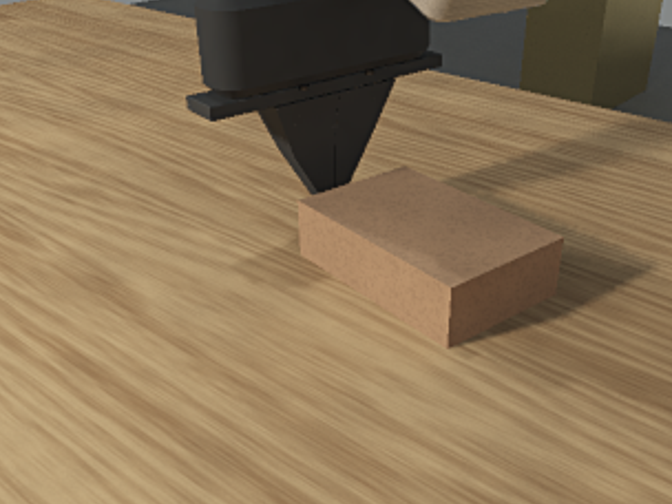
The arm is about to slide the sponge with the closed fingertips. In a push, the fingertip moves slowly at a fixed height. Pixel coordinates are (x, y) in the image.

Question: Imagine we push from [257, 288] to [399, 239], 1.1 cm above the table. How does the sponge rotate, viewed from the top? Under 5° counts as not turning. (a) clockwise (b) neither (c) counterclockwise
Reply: a
